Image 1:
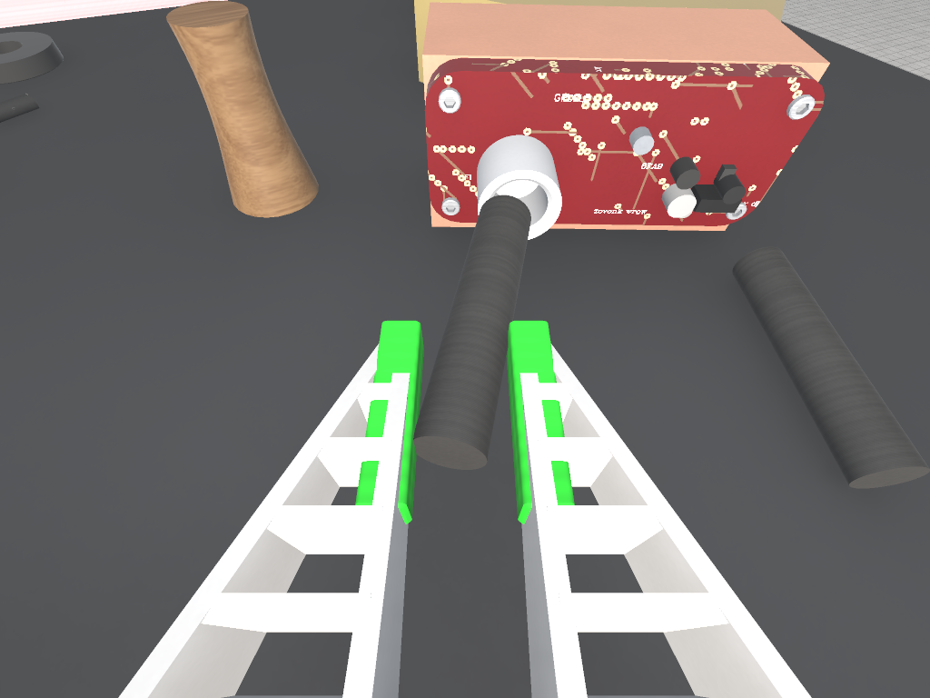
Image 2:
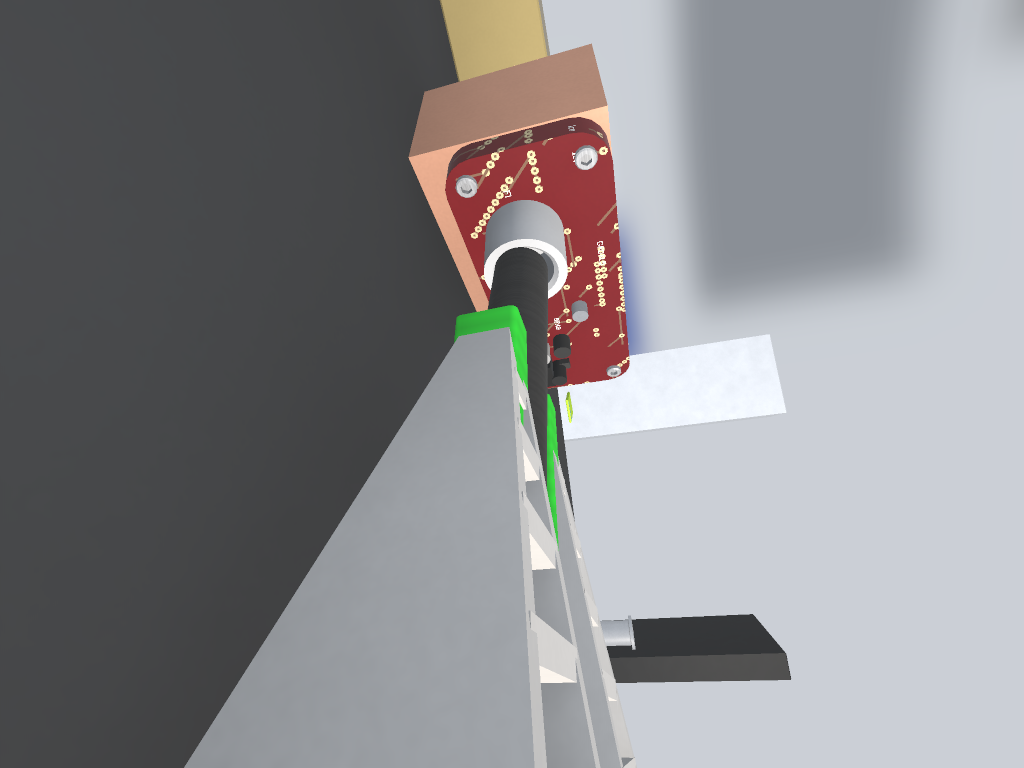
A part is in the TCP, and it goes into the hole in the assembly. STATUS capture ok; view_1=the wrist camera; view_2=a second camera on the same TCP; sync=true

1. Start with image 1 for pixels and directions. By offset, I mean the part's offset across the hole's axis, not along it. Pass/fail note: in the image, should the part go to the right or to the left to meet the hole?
To the right
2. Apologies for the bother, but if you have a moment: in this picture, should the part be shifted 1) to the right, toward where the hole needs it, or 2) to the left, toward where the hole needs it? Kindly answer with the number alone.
1
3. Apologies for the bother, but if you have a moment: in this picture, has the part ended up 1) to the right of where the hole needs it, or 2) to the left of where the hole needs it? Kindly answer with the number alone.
2
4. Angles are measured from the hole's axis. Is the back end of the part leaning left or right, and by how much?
Left, 11.6°
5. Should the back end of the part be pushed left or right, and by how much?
Right, 11.6°
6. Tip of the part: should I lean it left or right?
Left.
